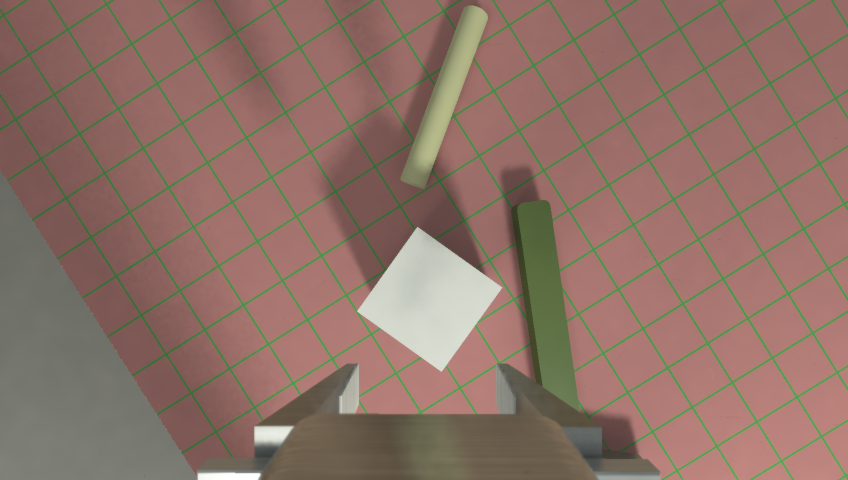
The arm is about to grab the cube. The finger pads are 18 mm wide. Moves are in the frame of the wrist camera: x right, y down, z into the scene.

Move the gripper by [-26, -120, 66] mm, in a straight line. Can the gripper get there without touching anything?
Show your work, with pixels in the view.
Path of the gripper's tip: [427, 383] to [382, 140]
Height above the table: 104 mm to 37 mm
Nothing is in the way.
Answer: Yes.
